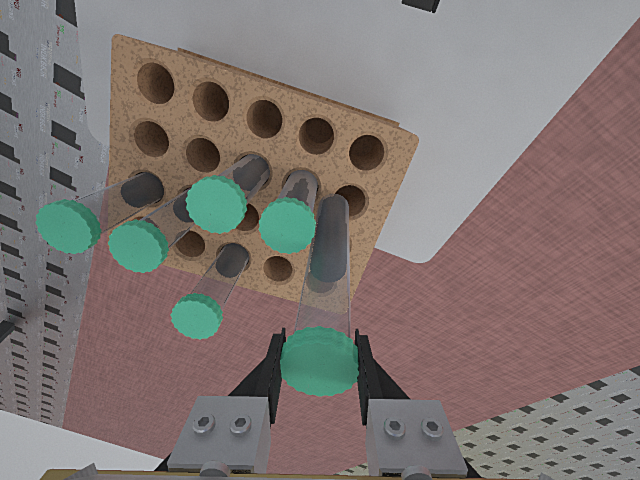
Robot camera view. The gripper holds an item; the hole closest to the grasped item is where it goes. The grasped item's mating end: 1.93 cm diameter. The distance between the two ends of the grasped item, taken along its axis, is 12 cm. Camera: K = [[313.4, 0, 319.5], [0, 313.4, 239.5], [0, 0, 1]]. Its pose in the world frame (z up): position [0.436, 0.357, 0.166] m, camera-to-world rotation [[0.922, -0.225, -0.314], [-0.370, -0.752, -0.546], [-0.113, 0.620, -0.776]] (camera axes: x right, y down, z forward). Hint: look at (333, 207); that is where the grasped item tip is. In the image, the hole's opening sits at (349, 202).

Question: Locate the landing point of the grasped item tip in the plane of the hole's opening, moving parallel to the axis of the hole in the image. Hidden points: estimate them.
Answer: (333, 206)
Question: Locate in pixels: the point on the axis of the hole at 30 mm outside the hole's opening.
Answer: (351, 219)
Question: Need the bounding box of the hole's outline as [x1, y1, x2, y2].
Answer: [332, 186, 365, 217]
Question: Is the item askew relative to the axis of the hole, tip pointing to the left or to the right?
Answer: right
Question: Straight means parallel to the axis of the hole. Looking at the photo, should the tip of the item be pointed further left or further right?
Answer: It should be pointed further left.
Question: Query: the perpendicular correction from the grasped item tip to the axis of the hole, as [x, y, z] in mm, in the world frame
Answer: [10.2, -0.6, -1.5]
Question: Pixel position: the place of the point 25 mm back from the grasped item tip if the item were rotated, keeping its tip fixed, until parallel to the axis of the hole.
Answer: (333, 221)
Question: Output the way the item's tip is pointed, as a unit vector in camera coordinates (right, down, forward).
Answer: [0.07, -0.50, 0.86]
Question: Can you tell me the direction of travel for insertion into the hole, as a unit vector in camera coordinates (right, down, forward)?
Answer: [0.04, -0.42, 0.91]
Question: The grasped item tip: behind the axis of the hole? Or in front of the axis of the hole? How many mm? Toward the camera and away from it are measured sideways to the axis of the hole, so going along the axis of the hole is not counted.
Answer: behind, 2.3 mm
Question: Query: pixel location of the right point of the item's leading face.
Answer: (347, 206)
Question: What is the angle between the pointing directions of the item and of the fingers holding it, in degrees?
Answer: 9.4°
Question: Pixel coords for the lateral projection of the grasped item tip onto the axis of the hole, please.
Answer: (349, 202)
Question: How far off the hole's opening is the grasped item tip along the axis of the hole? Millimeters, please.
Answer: 1.0 mm
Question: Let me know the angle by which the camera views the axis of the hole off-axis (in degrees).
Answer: 18.0°
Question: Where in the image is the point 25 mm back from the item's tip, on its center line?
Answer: (331, 225)
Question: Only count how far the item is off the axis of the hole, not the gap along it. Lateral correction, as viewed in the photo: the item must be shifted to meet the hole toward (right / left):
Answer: Right
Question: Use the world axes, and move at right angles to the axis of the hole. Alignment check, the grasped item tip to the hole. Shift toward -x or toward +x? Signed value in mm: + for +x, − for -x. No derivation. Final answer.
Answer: 10.2
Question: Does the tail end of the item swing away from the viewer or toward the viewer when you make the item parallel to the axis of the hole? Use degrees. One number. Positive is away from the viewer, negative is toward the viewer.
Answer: -5.0
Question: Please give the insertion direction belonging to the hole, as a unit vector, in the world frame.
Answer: [-0.15, -0.20, -0.97]
